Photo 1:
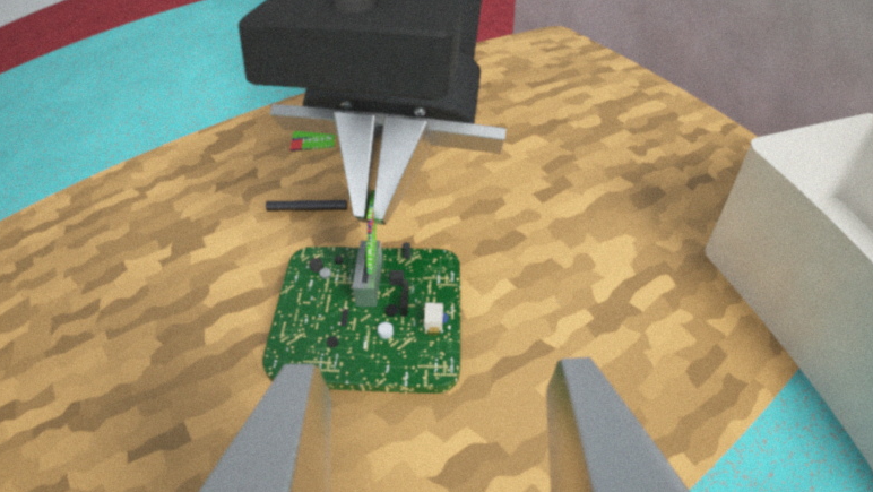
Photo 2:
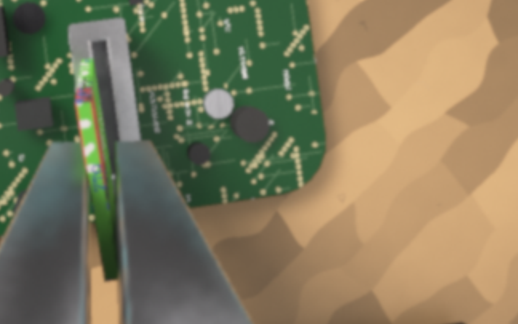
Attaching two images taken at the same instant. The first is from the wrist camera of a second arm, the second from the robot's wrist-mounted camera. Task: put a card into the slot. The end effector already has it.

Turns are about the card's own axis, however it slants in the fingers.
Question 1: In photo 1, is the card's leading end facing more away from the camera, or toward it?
Away
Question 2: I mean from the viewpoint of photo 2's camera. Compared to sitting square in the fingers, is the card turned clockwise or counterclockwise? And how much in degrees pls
7° counterclockwise
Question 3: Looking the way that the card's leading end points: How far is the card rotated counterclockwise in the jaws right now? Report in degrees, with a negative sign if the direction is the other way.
7
